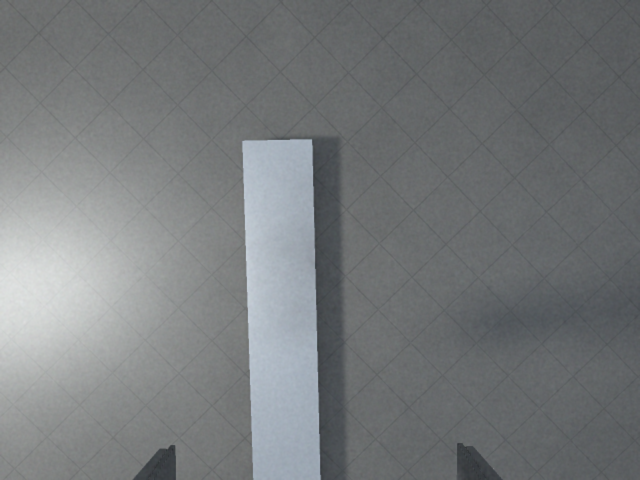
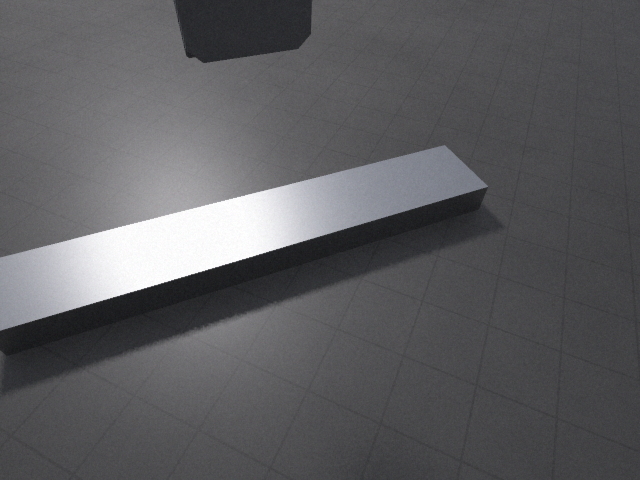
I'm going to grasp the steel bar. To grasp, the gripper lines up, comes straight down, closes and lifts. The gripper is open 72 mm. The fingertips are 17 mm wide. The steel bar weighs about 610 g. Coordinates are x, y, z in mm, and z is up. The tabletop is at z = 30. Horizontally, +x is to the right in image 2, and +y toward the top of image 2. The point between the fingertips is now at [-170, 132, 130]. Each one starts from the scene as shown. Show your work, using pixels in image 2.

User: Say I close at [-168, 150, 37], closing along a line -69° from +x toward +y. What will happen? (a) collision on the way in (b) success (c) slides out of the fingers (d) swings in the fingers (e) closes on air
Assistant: Open fingertips: [241, 174] and [293, 301]
Their height above the table: 7 mm
Way in: clear.
The fingers overlap it by 6 mm from their tips.
Width at the pads: 31 mm
Once gripped, the pads press on it head-on.
Weight: about 610 g
Center of mass: [266, 231], 1 mm horizontally from the middle of where it's gripped
The pads can hold that.
Answer: b

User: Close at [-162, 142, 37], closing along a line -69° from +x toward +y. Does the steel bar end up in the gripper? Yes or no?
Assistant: Open fingertips: [251, 186] and [309, 321]
Their height above the table: 7 mm
Way in: clear.
The fingers overlap it by 6 mm from their tips.
Width at the pads: 31 mm
Once gripped, the pads press on it head-on.
Weight: about 610 g
Center of mass: [266, 231], 2 mm horizontally from the middle of where it's gripped
The pads can hold that.
Answer: Yes

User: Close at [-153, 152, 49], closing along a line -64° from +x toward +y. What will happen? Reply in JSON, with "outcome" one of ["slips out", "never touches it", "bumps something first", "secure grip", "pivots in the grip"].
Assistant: Open fingertips: [266, 153] and [344, 274]
Their height above the table: 19 mm
Way in: clear.
Between the pads: nothing. They close 6 mm short of it.
Answer: {"outcome": "never touches it"}
